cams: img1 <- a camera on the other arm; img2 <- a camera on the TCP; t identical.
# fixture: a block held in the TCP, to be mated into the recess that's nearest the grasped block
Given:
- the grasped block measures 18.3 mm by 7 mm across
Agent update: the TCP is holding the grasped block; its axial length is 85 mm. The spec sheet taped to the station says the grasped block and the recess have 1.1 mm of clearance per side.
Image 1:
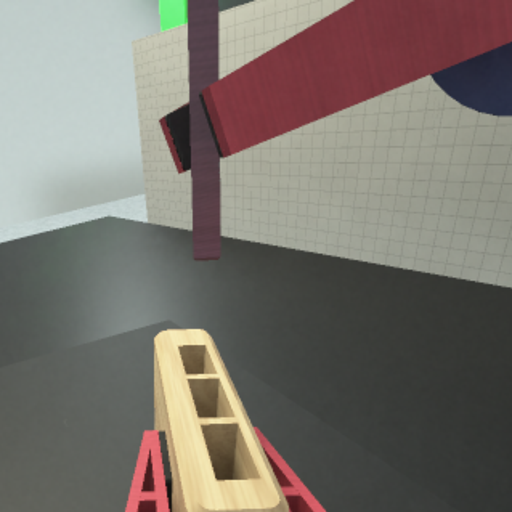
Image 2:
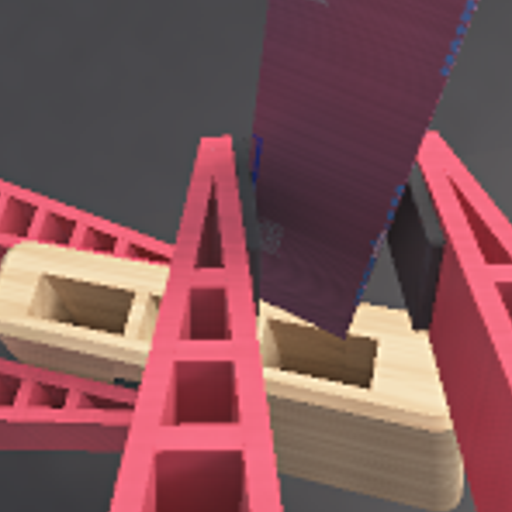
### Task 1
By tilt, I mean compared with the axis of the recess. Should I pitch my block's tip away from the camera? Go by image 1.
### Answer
Yes.
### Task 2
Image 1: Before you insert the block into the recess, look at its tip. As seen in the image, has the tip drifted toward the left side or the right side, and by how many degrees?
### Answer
The right side, 4 degrees
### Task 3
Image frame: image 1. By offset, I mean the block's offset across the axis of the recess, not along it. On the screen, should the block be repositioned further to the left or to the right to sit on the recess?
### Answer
It should be repositioned further to the left.
